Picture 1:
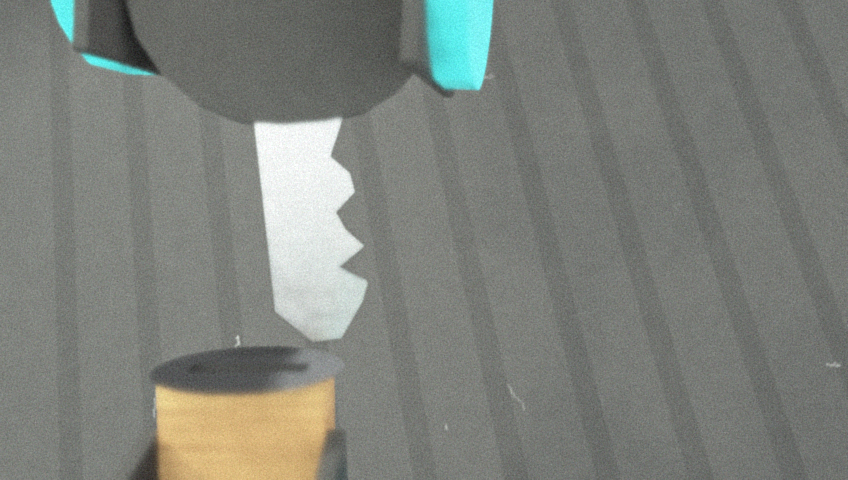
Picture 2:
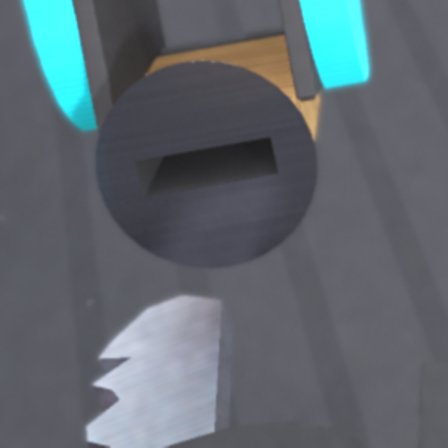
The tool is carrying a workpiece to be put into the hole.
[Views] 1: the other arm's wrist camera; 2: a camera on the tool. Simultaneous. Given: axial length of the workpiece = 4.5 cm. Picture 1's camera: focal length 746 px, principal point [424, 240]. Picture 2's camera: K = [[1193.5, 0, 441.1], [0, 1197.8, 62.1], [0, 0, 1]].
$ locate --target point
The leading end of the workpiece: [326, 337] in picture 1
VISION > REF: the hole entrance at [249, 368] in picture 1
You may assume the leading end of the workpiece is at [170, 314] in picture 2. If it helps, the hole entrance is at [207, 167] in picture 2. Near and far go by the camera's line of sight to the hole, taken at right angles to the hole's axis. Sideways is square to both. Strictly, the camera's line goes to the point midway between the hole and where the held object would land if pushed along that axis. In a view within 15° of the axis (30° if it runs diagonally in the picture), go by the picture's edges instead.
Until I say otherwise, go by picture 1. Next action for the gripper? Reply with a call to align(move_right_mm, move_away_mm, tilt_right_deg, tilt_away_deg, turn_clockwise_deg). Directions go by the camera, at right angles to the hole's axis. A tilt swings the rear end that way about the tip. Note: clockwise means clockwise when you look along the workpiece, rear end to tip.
align(-6.2, -8.5, 5, -1, 9)
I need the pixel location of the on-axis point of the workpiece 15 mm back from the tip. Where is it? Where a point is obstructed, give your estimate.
[308, 166]
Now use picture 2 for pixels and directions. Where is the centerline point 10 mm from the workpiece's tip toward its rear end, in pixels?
[158, 393]
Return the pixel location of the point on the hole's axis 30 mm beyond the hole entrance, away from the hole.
[109, 437]
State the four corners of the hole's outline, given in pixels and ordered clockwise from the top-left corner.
[134, 160], [270, 136], [278, 173], [144, 197]
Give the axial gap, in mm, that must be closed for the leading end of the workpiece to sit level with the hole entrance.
0.3 mm
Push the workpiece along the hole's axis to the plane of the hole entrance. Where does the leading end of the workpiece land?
[170, 312]
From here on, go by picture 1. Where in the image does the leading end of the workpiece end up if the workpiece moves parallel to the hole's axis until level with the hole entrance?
[326, 340]
